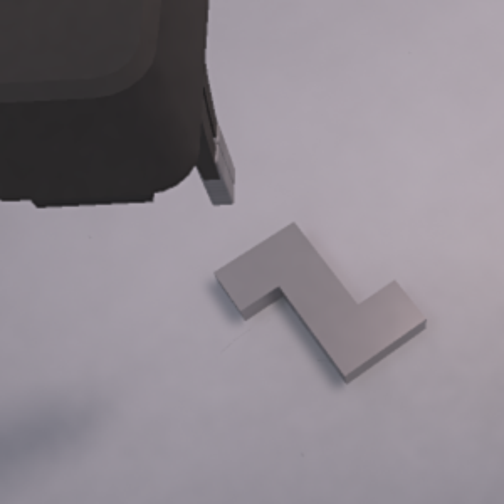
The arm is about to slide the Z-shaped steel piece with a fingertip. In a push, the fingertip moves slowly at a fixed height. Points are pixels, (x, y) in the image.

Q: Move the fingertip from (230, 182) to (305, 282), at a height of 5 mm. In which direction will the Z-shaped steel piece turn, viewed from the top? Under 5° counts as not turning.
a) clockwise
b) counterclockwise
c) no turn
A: c

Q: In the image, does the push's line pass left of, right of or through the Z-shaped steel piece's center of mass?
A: Through it

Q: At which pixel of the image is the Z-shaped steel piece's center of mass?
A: (319, 300)

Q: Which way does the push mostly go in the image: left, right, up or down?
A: down
